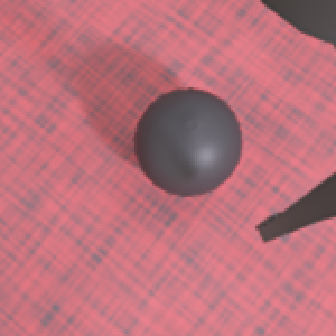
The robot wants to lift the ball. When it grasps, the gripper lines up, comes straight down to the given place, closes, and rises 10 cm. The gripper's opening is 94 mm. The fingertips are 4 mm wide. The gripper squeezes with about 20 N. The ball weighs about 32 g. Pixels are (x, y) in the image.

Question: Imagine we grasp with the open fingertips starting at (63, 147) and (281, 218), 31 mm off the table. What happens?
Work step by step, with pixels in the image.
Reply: Way in: clear.
The fingers overlap it by 6 mm from their tips.
They only catch its edge, so the first finger pushes it aside.
Answer: A finger catches its edge, and pushes it aside.
